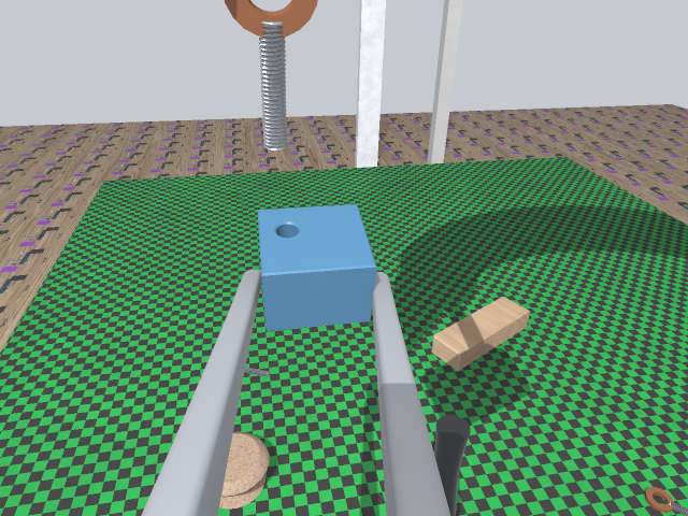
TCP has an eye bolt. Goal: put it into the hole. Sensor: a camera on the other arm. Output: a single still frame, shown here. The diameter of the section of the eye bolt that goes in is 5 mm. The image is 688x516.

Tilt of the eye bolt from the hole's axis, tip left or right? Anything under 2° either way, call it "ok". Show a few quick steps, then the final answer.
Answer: Tip at (275, 145)
20 mm back along its center line: (272, 50)
If it were straight, that would be at (270, 50)
The difference has a component of 2.1 px right
At about 5.35 px/mm, that's 2.1 / 5.35 = 0.4 mm
Its rear end leans asin(0.4 / 20) = 1° that way, so its tip points left
Answer: ok
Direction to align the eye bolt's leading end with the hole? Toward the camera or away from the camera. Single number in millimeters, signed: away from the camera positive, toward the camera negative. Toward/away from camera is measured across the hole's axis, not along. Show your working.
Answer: Tip at (275, 145), hole at (287, 229)
Gap along the axis ≈ 22.7 mm
Pushed straight in, it lands at (279, 228)
Its miss has a component of 1.3 px away from the camera
Scale that way ≈ 2.53 px/mm
Offset = 1.3 / 2.53 = 0.5 mm
Answer: -0.5
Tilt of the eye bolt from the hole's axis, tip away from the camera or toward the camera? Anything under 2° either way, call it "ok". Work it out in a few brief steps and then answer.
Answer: Tip at (275, 145)
20 mm back along its center line: (272, 50)
If it were straight, that would be at (270, 50)
The difference has a component of 0.5 px away from the camera
At about 1.86 px/mm, that's 0.5 / 1.86 = 0.3 mm
Its rear end leans asin(0.3 / 20) = 1° that way, so its tip points toward the camera
Answer: ok
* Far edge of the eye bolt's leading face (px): (275, 140)
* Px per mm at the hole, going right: 4.1
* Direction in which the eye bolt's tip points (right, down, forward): [-0.07, 0.76, 0.65]
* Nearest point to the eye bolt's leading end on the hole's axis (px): (284, 146)
